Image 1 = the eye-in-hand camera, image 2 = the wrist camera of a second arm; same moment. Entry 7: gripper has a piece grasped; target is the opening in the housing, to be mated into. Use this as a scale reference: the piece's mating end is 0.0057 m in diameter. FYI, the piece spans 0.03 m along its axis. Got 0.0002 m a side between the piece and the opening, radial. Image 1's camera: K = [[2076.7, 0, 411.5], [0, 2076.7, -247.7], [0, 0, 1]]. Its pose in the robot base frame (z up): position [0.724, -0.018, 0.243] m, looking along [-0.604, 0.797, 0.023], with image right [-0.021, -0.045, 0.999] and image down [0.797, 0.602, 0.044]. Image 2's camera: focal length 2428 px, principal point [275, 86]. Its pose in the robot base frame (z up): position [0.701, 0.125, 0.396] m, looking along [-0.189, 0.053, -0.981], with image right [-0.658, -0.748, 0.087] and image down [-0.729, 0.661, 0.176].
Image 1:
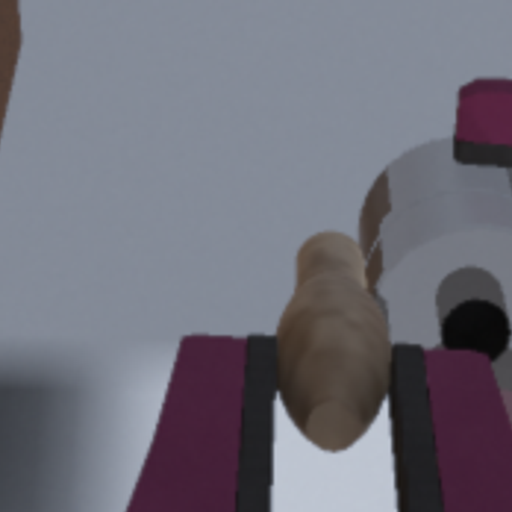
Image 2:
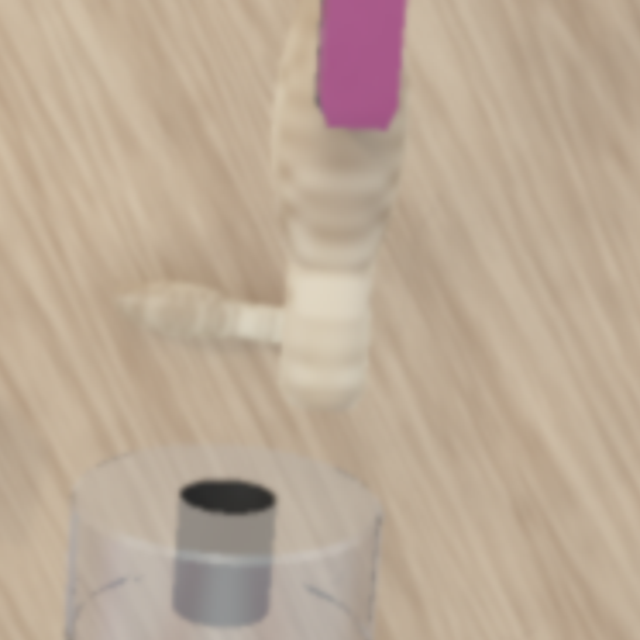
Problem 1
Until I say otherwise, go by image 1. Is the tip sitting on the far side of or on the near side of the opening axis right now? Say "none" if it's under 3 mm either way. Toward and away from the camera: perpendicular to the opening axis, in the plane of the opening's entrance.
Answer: Near side
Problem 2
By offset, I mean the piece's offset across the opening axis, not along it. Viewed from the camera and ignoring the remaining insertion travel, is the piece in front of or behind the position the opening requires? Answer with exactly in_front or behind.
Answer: in_front
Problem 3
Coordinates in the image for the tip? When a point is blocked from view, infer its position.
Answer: [329, 259]
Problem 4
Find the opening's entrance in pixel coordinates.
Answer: [475, 333]
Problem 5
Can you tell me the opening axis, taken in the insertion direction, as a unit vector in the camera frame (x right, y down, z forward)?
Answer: [-0.05, -0.14, 0.99]
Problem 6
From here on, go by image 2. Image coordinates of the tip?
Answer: [321, 399]
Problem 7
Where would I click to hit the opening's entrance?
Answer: [227, 496]
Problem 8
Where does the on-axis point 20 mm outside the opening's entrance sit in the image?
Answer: [249, 175]
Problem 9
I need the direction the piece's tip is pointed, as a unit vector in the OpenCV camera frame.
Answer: [-0.06, 0.98, 0.20]
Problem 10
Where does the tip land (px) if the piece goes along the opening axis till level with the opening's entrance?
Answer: [319, 428]
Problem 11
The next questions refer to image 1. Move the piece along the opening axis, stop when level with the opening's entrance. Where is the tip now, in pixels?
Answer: [329, 250]
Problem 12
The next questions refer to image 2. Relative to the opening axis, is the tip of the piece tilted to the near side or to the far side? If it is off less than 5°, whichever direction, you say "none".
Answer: none
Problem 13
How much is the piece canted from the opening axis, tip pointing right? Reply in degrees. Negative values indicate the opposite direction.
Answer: 0
